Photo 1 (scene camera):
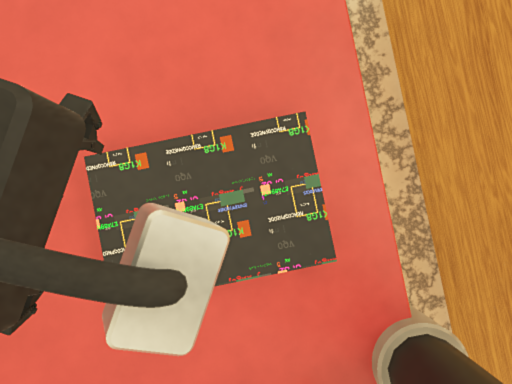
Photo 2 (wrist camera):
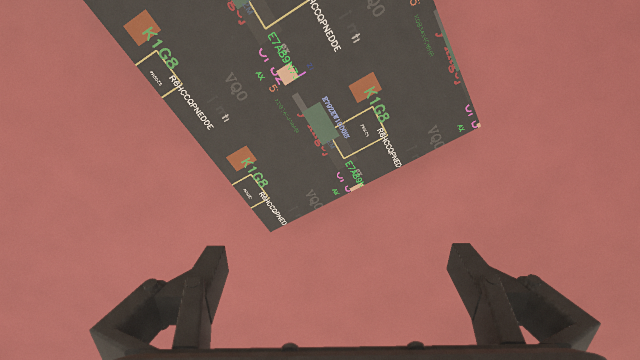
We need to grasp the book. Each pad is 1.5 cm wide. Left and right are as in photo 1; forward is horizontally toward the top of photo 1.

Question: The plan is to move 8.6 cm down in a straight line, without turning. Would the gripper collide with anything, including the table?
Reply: Yes
